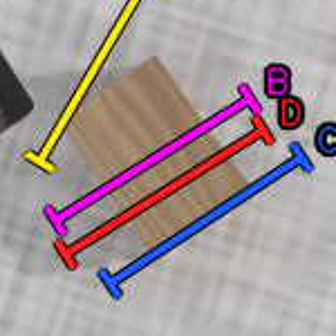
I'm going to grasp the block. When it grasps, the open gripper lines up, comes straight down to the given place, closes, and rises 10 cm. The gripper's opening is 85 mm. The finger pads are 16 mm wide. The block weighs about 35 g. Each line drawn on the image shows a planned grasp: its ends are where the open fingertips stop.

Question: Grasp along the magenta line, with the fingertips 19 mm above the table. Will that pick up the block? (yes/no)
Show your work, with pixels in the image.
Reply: Open fingertips: (55, 220) and (249, 98)
Way in: clear.
The fingers overlap it by 3 mm from their tips.
Width at the pads: 43 mm
Once gripped, the pads press on it head-on.
Weight: about 35 g
Center of mass: (154, 156), 1 mm horizontally from the middle of where it's gripped
The pads can hold that.
Answer: yes
